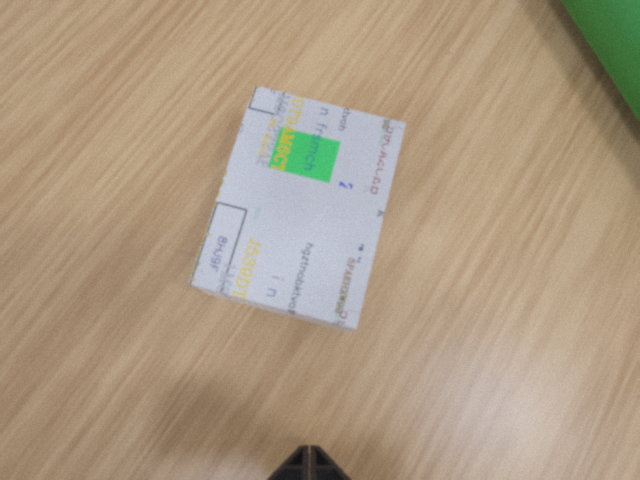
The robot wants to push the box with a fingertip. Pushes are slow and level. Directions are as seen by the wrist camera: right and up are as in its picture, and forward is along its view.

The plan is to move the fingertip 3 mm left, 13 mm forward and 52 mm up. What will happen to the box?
It slides along with almost no turn.

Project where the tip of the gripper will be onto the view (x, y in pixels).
[301, 280]

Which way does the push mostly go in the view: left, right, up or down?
up
